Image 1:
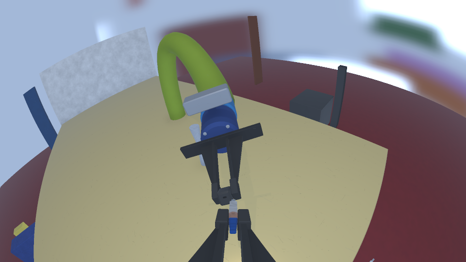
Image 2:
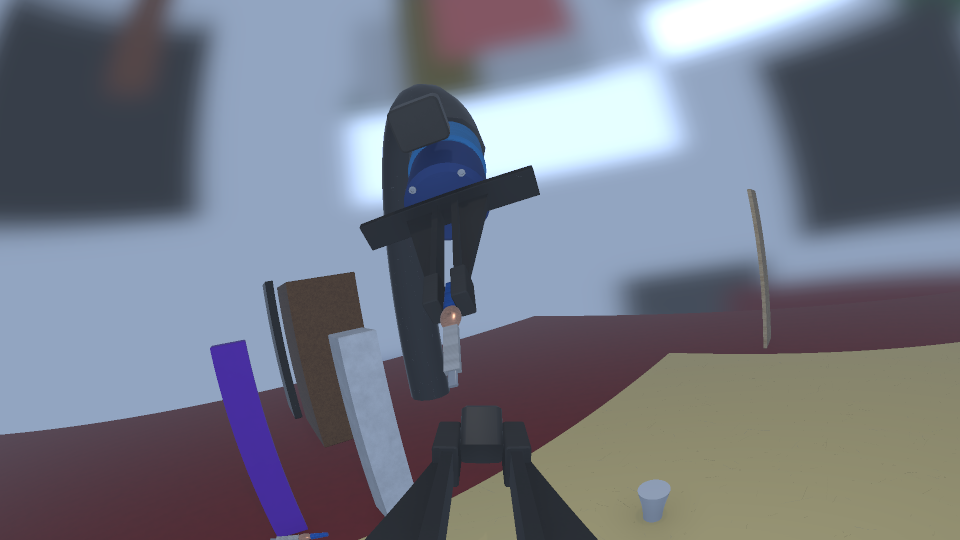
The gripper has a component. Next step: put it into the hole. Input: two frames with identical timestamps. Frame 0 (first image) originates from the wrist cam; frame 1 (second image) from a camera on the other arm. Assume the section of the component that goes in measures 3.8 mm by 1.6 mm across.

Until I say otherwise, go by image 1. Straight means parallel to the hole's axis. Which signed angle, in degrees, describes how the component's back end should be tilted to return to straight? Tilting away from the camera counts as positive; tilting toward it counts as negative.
+4°
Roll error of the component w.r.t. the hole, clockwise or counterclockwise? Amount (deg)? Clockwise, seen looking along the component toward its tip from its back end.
Unclear from this view: somewhere between 40° clockwise and 8° clockwise. I'd look again from closer, or from another side.
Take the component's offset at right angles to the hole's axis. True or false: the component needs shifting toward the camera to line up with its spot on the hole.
False
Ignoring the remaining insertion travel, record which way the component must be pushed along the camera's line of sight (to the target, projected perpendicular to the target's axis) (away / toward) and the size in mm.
Away, 5 mm
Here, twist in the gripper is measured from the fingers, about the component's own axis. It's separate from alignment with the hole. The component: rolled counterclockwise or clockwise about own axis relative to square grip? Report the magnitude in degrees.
Hard to tell from this view: probably between 21° clockwise and 10° counterclockwise. A closer look or another angle would help.
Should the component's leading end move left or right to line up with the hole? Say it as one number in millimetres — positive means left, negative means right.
9
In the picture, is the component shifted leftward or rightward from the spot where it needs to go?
It's shifted rightward.
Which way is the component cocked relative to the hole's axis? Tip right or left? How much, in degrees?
left, 3°
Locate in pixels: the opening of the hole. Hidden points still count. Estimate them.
[224, 197]
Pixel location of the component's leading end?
[233, 200]
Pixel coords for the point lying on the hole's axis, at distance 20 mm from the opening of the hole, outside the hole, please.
[221, 205]
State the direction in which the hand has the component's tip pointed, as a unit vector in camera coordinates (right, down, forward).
[0.01, 0.05, 1.00]
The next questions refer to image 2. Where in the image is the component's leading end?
[453, 386]
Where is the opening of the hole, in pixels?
[480, 411]
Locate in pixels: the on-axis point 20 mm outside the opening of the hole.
[480, 367]
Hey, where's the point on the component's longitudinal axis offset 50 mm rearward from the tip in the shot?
[450, 297]
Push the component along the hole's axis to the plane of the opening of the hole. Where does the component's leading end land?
[451, 412]
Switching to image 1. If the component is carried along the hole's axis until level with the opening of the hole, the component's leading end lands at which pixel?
[234, 195]
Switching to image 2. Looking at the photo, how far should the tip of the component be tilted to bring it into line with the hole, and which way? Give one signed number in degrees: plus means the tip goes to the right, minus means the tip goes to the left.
-5°
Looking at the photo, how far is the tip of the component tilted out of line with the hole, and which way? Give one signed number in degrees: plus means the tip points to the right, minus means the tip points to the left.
5°
